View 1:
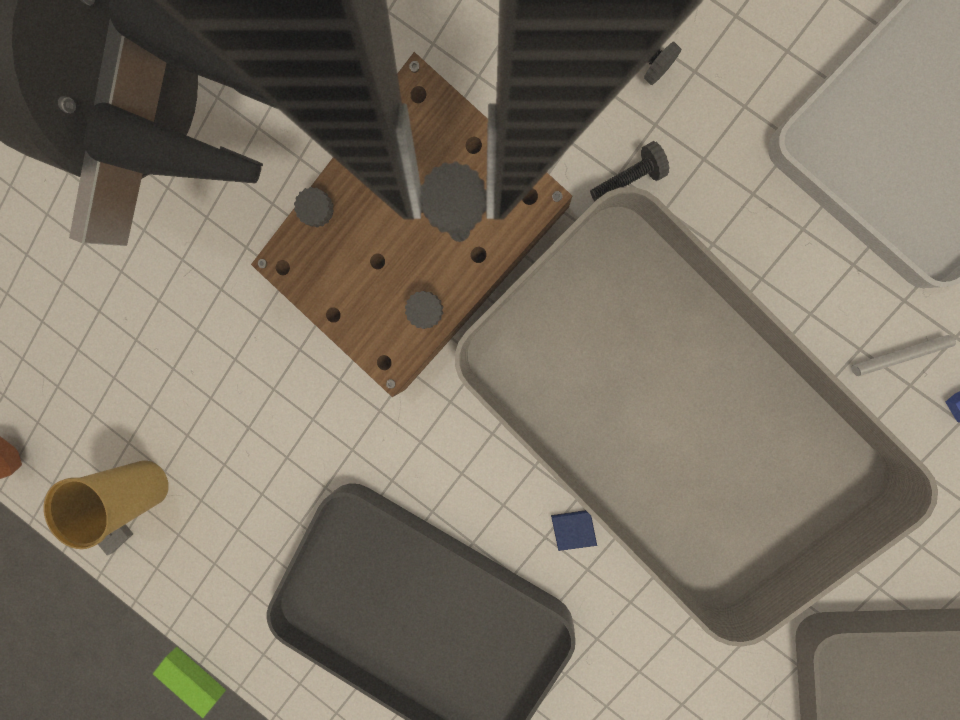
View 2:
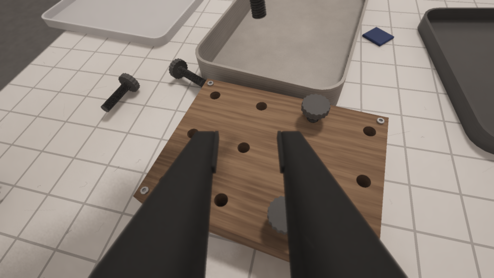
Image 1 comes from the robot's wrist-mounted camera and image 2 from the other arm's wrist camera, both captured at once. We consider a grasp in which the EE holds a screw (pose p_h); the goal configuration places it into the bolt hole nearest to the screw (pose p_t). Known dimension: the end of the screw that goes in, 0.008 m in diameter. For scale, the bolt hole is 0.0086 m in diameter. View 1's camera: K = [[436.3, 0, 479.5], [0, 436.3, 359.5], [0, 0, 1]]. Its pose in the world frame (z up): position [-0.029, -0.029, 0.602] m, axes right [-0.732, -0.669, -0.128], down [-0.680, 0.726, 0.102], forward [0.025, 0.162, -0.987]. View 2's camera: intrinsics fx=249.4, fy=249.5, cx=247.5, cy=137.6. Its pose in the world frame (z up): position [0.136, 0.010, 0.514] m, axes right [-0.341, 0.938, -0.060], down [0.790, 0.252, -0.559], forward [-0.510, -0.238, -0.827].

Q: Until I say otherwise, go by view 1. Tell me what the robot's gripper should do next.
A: Swing the screw's tail end 7.3° left and 4.1° toward the bottom of the picture, pivoting on its leading end. Shift the screw 2 mm left and 1 mm toward the top of the picture. Then guide it straight in.
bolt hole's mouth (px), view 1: (478, 254)
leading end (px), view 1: (459, 231)
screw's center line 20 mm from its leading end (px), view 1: (456, 215)
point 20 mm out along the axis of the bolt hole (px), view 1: (473, 249)
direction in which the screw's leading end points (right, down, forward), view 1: [0.00, -0.03, 1.00]
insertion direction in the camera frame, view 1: [0.13, -0.10, 0.99]
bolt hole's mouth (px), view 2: (261, 106)
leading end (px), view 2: (259, 15)
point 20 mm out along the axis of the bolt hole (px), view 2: (261, 87)
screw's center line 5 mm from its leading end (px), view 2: (258, 6)
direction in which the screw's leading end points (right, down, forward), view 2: [0.17, 0.62, 0.76]
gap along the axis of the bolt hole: 70 mm
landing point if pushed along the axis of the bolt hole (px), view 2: (261, 103)
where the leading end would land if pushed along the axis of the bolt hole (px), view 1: (482, 256)
